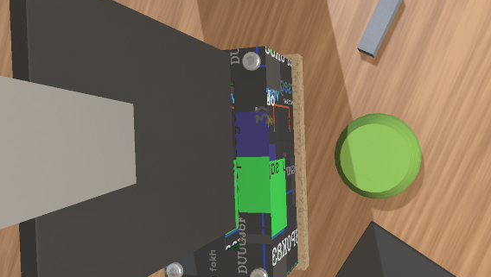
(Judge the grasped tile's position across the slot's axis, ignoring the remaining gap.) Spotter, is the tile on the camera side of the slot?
Yes
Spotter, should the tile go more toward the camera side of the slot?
No
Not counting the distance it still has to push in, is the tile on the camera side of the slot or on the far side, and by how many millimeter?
On the camera side, 4.8 mm.
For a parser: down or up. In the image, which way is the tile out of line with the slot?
up
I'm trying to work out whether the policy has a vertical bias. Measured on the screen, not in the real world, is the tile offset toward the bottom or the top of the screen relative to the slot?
Top
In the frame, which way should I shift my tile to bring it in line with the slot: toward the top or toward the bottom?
bottom
